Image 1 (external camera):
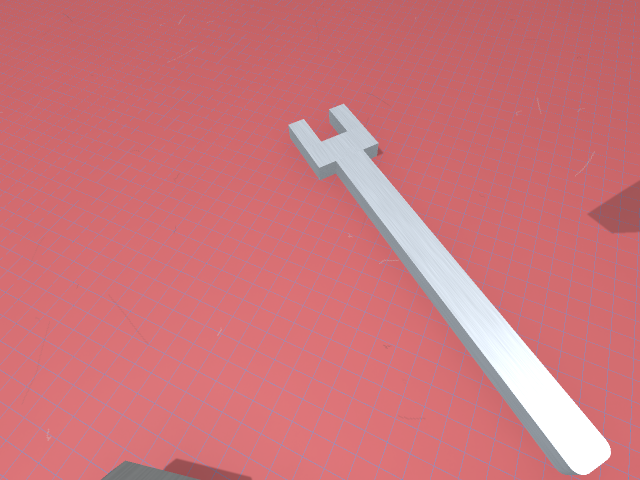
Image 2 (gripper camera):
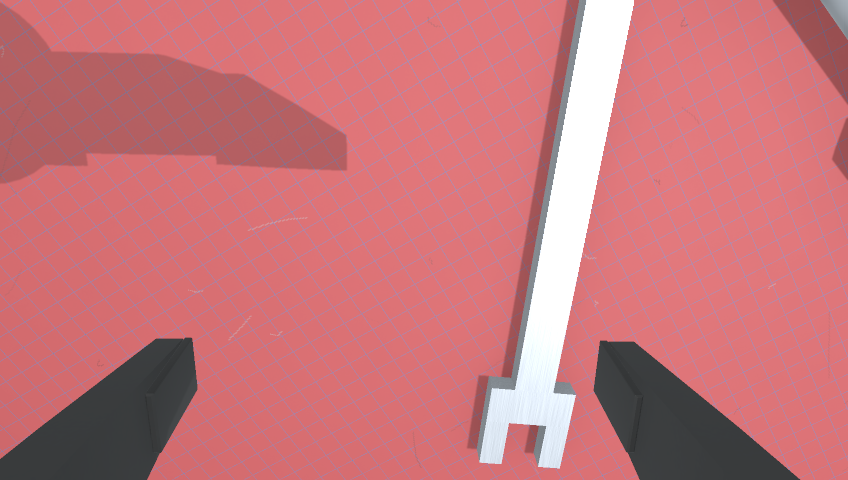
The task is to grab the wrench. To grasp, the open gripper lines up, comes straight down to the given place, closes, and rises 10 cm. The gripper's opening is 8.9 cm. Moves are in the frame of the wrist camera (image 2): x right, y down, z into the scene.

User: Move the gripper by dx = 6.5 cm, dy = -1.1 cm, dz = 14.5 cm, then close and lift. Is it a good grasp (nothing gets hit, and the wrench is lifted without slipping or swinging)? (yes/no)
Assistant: yes
